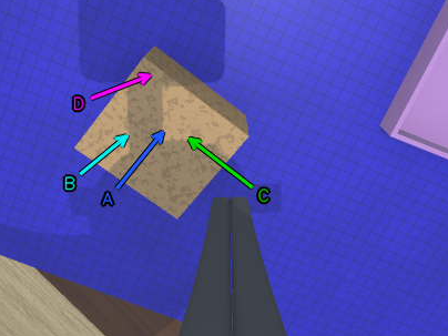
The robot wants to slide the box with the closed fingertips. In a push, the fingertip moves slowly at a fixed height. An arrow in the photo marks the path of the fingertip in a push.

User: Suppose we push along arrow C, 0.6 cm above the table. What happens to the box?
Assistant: It slides along with almost no turn.
